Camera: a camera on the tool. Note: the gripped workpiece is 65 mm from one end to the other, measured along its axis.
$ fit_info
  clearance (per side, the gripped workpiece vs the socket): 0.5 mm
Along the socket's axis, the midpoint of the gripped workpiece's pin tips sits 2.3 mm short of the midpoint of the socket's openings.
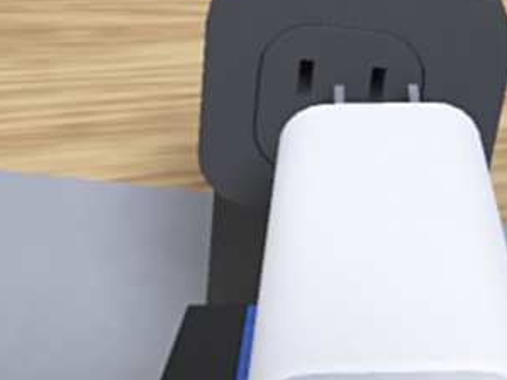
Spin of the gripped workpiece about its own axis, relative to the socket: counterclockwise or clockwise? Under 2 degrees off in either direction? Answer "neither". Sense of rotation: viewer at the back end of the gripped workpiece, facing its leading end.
Counterclockwise
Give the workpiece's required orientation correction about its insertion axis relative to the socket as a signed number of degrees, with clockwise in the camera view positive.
8°
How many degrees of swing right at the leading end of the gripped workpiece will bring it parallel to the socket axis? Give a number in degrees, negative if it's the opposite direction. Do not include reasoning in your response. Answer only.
0
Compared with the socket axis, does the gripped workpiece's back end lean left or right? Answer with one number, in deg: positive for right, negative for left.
0
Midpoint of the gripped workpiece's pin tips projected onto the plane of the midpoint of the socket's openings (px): (376, 117)
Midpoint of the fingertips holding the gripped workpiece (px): (388, 349)
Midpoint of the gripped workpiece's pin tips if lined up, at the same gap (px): (337, 113)
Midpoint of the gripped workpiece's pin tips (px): (376, 124)
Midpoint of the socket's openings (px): (337, 106)
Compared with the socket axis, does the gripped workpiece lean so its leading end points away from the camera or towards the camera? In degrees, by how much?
0 degrees
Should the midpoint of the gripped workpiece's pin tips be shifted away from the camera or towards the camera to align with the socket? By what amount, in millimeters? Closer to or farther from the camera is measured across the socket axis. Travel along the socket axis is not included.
Towards, 2.3 mm
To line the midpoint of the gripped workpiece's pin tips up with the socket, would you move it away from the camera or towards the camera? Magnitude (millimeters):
Towards, 2.3 mm
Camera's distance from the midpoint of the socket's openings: 15.2 cm
